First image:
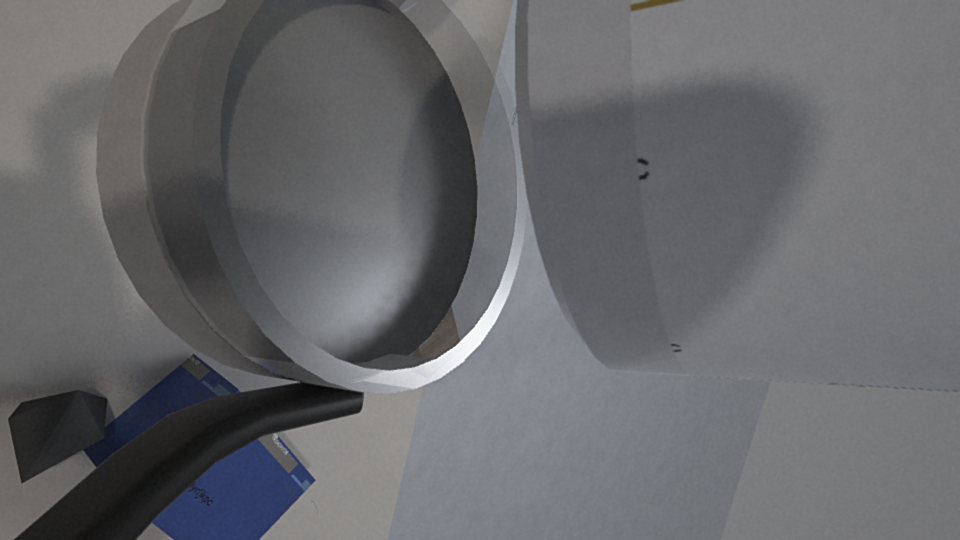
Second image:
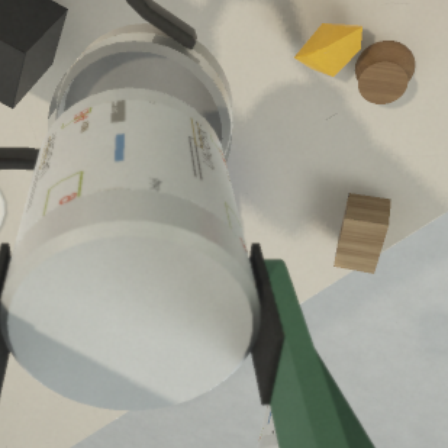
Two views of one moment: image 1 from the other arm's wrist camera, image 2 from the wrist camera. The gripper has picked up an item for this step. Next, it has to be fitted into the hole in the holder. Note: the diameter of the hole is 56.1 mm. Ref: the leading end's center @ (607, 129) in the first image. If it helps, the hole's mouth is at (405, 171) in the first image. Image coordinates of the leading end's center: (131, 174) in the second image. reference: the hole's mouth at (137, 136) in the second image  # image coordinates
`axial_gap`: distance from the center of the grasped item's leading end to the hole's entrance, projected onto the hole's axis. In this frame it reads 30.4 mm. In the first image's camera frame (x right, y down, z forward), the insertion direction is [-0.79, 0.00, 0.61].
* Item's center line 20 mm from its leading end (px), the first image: (803, 105)
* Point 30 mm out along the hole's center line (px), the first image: (596, 144)
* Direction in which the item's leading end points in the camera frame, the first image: [-0.88, 0.01, 0.47]
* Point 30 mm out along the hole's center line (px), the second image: (122, 175)
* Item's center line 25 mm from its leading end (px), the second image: (131, 223)
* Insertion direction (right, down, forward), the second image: [0.15, -0.55, 0.82]
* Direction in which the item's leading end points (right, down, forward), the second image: [0.00, -0.62, 0.79]
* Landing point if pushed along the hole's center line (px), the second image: (145, 135)
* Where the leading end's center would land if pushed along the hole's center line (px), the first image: (414, 159)

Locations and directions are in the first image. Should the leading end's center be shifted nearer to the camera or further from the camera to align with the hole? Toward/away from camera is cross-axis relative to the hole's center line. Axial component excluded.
Nearer

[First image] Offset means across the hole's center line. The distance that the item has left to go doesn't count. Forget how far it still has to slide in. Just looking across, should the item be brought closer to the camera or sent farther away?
closer

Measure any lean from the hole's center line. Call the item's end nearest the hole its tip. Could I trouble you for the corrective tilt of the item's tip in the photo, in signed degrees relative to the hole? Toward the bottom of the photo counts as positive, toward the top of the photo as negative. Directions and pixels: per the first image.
+2°

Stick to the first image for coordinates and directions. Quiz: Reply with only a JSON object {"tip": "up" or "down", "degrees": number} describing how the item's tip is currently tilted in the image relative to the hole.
{"tip": "up", "degrees": 2}

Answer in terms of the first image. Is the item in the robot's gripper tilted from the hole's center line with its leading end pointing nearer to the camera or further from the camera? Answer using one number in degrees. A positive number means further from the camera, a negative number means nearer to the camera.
-10

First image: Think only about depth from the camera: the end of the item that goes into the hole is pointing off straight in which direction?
Toward the camera

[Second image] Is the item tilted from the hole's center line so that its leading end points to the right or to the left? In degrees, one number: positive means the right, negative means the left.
-10

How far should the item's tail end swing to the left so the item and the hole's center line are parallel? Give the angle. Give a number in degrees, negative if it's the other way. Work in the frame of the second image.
+10

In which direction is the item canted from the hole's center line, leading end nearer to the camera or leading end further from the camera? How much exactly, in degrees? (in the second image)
1° nearer
